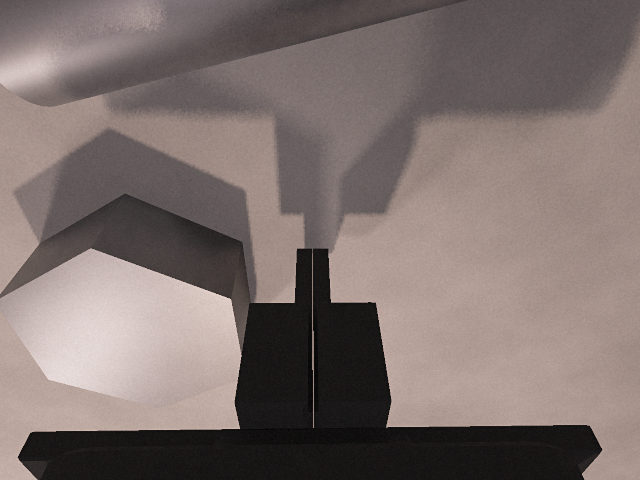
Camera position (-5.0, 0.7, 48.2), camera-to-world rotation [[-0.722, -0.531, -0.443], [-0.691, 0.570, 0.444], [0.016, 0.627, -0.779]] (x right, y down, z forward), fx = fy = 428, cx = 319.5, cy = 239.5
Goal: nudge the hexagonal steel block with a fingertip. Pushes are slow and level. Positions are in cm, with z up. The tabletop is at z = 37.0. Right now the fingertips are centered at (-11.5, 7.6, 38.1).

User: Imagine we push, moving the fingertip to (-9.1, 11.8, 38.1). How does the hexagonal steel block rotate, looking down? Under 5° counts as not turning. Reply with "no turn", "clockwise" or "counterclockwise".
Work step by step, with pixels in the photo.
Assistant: The push goes from (312, 272) to (175, 302).
In the photo, it goes mostly left.
The center of mass is at (144, 311). Projected to the push's height, it's at (145, 307).
The push's line passes through the center of mass.
Pushing left, through the center of mass, slides it with almost no turn.
Answer: no turn

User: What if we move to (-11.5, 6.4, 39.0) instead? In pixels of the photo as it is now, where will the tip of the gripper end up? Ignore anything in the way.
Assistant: (341, 270)

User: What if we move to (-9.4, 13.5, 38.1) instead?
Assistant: (158, 330)
